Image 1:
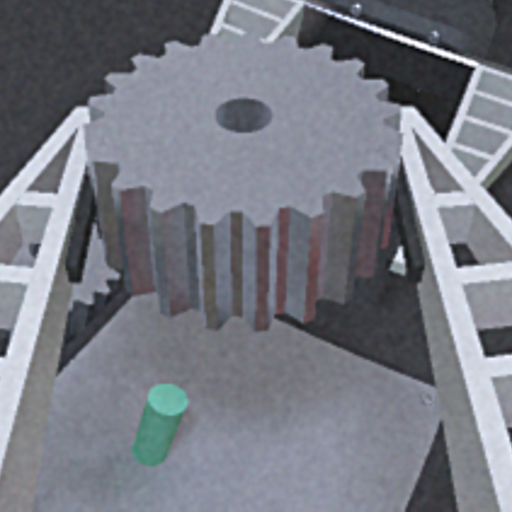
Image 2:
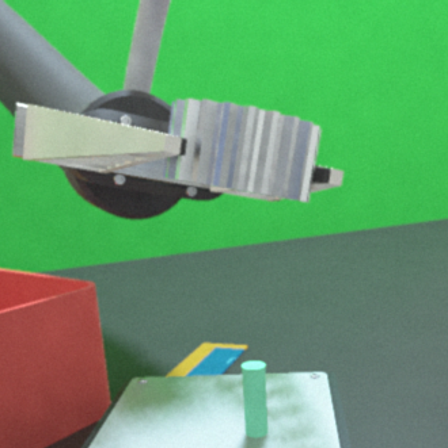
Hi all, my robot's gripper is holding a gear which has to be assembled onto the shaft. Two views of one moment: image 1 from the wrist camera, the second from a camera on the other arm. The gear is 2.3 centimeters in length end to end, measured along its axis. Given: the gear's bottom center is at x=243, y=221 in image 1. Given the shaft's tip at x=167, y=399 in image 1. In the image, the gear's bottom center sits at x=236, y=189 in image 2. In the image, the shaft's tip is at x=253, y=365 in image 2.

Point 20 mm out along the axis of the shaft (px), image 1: x=184, y=349
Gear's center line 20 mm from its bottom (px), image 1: x=243, y=128
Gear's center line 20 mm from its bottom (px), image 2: x=246, y=125
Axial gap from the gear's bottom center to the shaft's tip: 0.0604 m
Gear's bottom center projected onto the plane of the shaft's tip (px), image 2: x=246, y=365
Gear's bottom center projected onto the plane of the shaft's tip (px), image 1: x=178, y=404
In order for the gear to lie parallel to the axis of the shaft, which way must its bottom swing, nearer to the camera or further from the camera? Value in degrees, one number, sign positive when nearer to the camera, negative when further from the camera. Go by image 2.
-5
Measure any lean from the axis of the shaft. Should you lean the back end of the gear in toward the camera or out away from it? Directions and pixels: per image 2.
toward
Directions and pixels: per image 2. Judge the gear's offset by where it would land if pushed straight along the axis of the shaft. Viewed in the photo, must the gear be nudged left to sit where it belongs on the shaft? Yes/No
No
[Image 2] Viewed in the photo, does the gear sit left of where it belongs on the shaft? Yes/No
Yes
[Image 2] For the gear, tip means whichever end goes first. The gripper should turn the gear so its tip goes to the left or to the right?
So the tip goes to the right.
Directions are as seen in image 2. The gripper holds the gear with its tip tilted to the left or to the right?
The tip is tilted to the left.
